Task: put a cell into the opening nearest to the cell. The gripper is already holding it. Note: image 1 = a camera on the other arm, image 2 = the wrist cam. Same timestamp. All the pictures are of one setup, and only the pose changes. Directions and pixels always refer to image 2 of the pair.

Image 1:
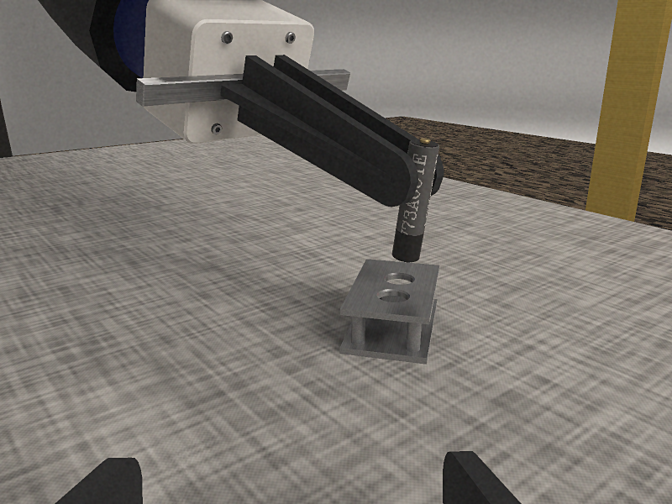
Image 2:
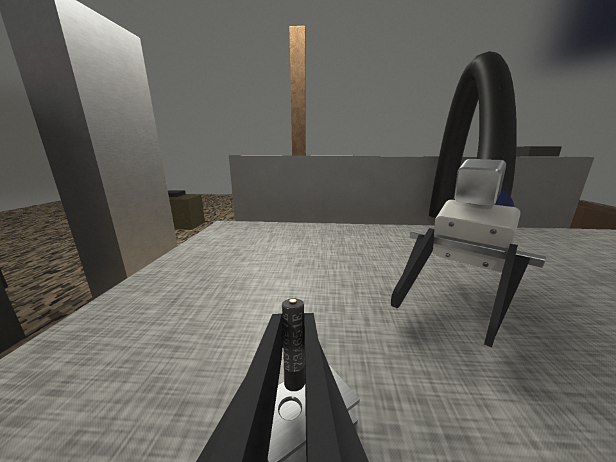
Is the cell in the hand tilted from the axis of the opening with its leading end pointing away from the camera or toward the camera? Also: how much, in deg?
toward, 7°
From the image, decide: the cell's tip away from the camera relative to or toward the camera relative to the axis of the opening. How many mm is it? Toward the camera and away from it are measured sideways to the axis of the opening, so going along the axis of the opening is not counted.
away, 4.2 mm

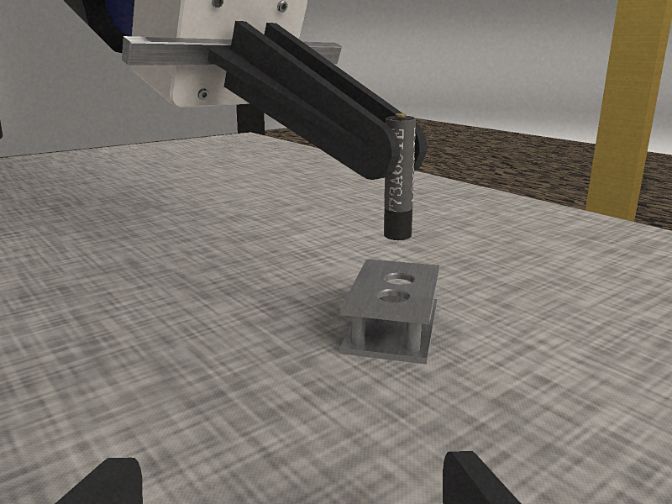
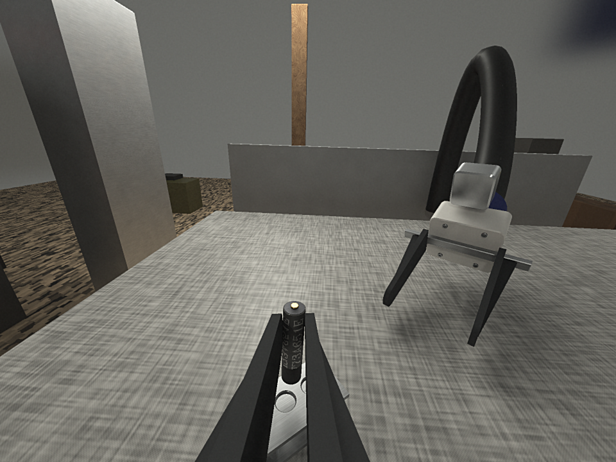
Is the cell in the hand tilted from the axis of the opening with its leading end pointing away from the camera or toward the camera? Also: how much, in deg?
0°
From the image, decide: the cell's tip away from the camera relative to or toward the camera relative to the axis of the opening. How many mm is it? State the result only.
away, 0.6 mm

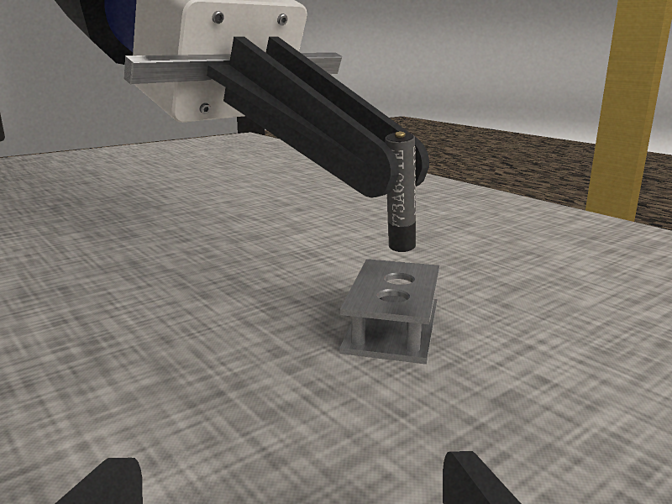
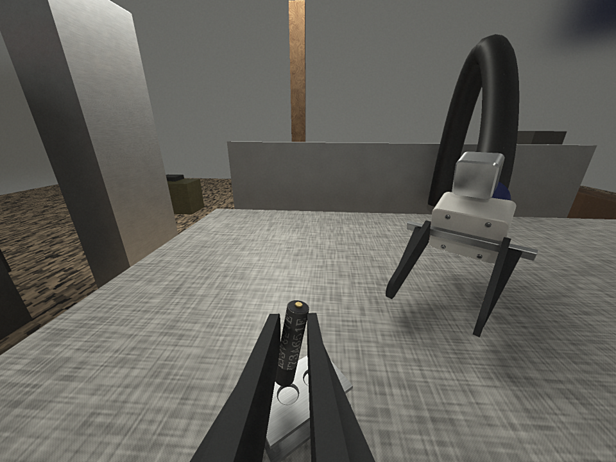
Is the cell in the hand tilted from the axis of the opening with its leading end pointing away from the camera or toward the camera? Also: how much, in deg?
toward, 3°
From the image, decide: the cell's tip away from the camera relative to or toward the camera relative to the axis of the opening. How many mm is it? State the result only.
toward, 0.4 mm

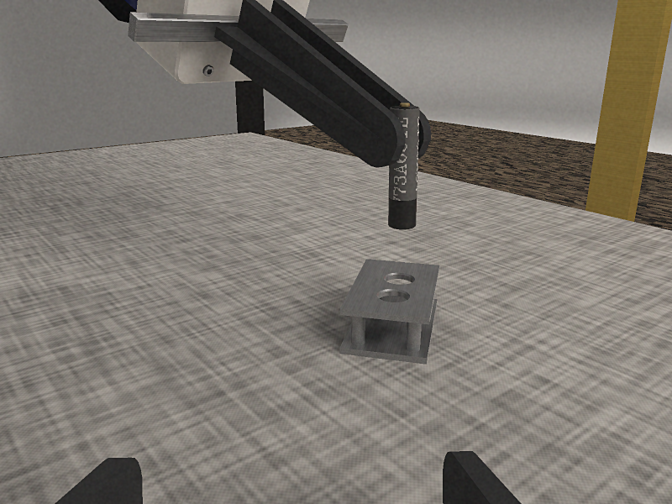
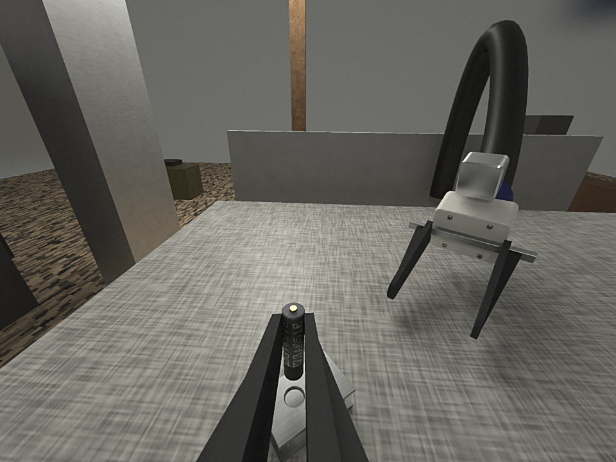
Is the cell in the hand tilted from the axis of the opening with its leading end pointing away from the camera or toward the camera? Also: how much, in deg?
away, 1°
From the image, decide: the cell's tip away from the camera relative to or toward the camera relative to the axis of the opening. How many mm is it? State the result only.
away, 0.2 mm

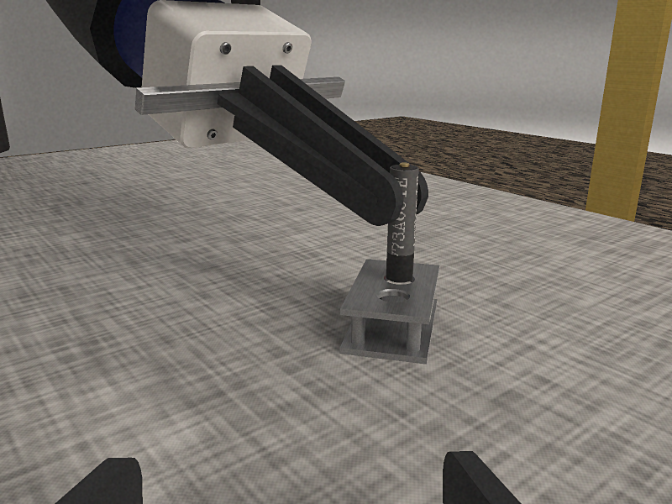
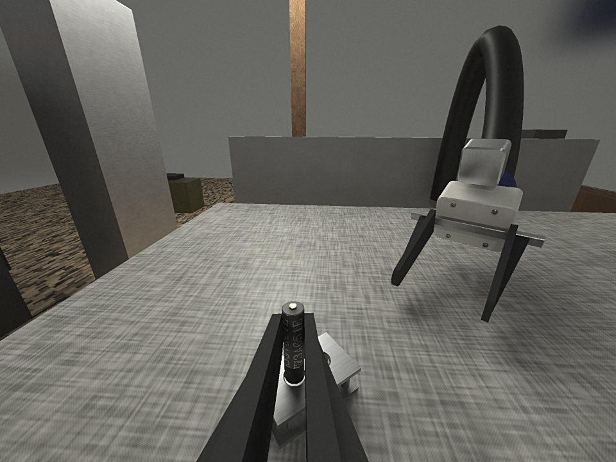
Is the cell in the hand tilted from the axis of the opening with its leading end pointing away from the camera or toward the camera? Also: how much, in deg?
0°
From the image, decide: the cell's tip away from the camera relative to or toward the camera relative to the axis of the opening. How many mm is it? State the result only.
0.0 mm

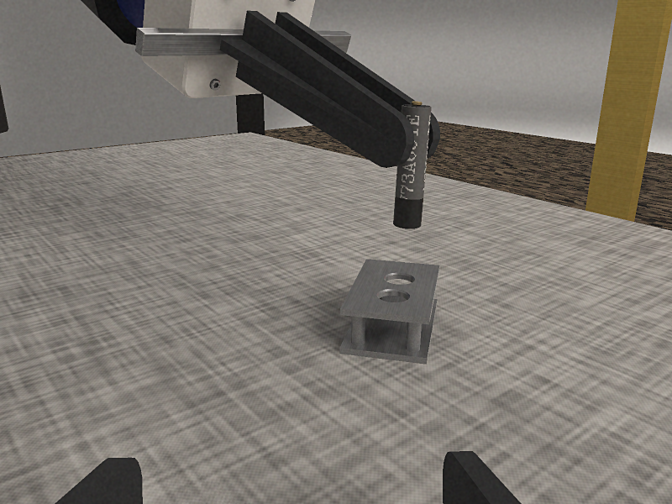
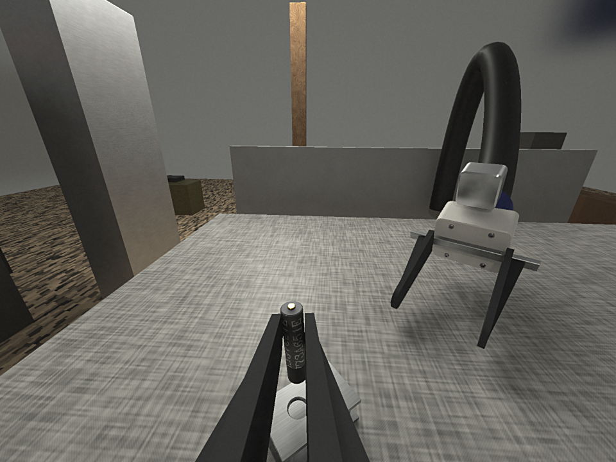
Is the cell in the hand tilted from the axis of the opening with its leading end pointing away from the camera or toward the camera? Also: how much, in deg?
0°
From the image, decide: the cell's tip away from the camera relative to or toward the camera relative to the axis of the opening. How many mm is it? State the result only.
away, 2.5 mm
